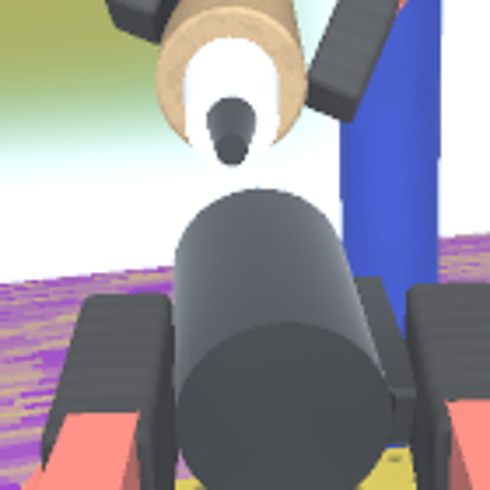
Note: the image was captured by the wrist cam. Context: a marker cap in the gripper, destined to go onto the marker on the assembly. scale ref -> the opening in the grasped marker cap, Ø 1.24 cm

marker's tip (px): [231, 150]
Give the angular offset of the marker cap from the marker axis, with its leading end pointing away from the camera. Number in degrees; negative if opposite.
+0.2
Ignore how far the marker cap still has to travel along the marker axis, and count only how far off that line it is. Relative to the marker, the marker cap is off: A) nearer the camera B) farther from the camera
B
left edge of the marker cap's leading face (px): [173, 273]
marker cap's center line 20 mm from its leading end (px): [274, 361]
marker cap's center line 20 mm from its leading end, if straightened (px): [263, 362]
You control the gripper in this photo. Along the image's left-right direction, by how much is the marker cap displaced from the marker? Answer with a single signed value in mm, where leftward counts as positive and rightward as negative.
-2.5 mm
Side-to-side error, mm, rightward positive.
2.5 mm
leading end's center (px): [259, 269]
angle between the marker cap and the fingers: 3.8 degrees
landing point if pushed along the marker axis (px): [255, 192]
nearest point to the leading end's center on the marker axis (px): [231, 222]
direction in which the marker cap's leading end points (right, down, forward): [-0.07, -0.45, 0.89]
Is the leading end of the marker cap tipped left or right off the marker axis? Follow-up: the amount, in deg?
2.4 degrees left
